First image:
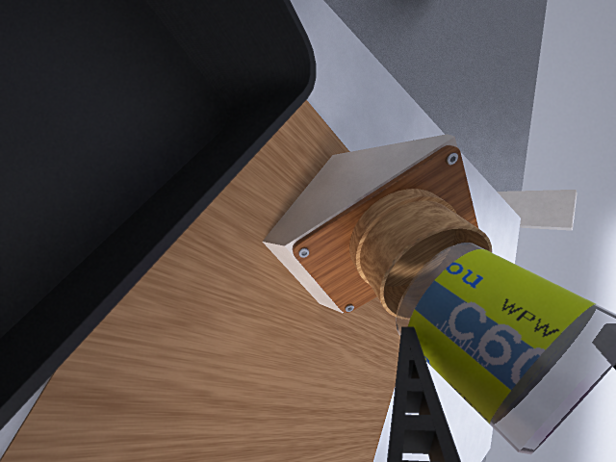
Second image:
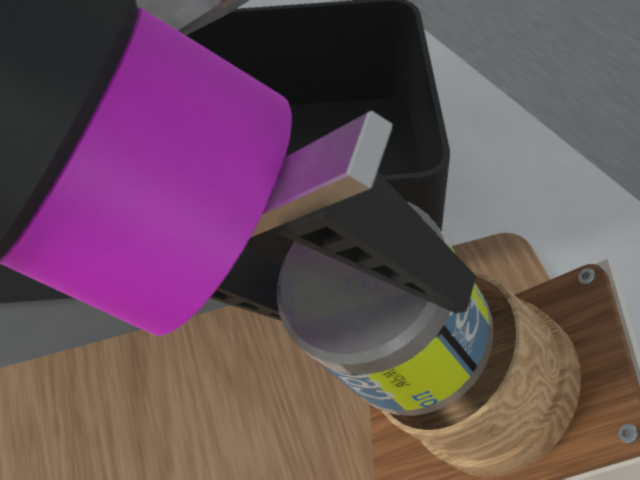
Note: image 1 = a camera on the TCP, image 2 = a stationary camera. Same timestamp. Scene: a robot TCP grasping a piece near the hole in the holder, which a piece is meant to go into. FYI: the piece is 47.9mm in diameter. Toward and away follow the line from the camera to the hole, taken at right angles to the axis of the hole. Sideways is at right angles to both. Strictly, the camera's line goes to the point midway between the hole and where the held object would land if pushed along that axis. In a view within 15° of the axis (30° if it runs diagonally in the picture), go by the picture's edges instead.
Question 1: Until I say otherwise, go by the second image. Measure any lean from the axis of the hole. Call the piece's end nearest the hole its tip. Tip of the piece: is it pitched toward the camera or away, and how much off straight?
Away, 16°
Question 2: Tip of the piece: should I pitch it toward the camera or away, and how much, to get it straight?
Toward, 16°
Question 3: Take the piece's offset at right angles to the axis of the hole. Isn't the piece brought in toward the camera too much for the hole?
No
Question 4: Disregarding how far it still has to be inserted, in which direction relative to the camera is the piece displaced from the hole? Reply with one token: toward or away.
away
